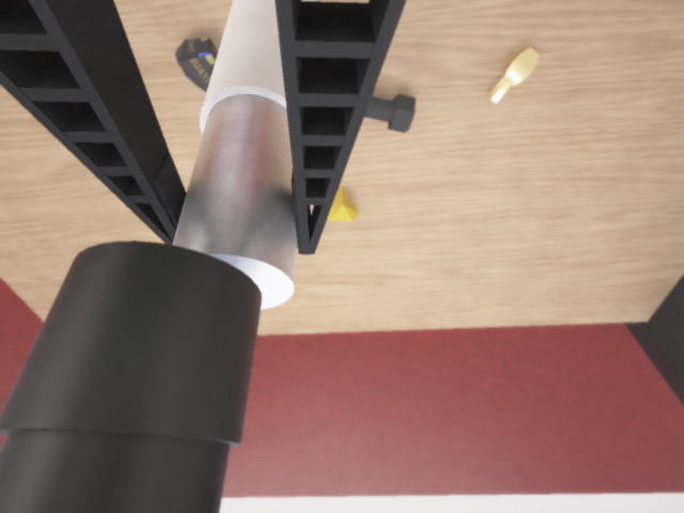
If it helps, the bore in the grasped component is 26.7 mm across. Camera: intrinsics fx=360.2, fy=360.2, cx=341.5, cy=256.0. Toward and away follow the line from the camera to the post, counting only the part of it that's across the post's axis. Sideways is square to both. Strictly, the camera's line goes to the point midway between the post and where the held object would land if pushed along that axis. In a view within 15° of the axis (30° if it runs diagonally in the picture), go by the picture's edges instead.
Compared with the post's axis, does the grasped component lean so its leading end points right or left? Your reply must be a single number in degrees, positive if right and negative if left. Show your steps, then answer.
Leading end at (175, 287)
30 mm back along its center line: (118, 484)
If it were straight, that would be at (126, 484)
The difference has a component of 7.8 px left
At about 8.19 px/mm, that's 7.8 / 8.19 = 1.0 mm
Its rear end leans asin(1.0 / 30) = 2° that way, so its leading end points right
Answer: 2
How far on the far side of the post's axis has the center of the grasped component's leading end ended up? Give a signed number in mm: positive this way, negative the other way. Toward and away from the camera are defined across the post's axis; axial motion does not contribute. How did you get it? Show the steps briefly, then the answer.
Leading end at (175, 287), post at (231, 286)
Gap along the axis ≈ 4.1 mm
Pushed straight on, it lands at (180, 267)
Its miss has a component of 10.0 px toward the camera
Scale that way ≈ 2.26 px/mm
Offset = 10.0 / 2.26 = 4.4 mm
Answer: -4.4
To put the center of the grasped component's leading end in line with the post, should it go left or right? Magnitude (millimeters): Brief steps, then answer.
Leading end at (175, 287), post at (231, 286)
Gap along the axis ≈ 4.1 mm
Pushed straight on, it lands at (180, 267)
Its miss has a component of 53.9 px left
Scale that way ≈ 5.41 px/mm
Offset = 53.9 / 5.41 = 10.0 mm
Answer: Right, 10.0 mm
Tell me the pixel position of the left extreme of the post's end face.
(164, 275)
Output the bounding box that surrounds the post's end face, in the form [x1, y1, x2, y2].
[164, 254, 293, 310]
